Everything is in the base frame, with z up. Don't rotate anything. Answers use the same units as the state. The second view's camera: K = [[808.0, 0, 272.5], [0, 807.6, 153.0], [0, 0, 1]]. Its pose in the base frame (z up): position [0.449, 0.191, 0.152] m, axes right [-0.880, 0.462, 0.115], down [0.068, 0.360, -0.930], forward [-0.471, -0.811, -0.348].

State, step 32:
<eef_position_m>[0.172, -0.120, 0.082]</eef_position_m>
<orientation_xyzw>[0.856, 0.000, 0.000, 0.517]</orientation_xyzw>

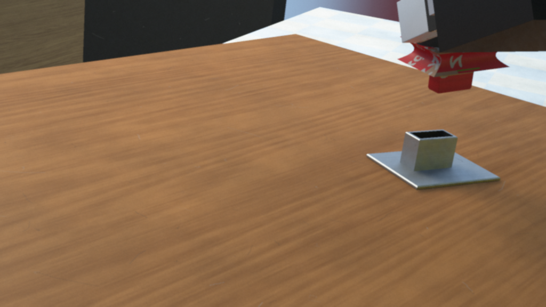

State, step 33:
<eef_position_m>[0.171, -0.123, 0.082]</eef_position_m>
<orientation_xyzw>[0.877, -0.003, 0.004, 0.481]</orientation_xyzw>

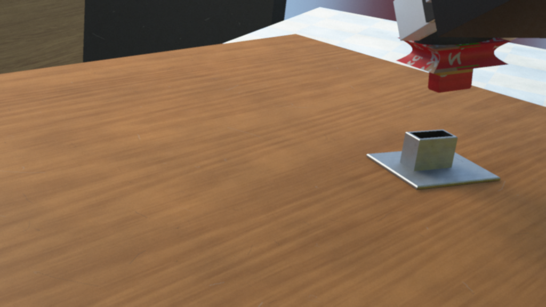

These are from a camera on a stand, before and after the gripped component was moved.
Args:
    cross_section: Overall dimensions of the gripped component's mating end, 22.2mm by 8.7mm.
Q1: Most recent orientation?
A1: [0.877, -0.003, 0.004, 0.481]
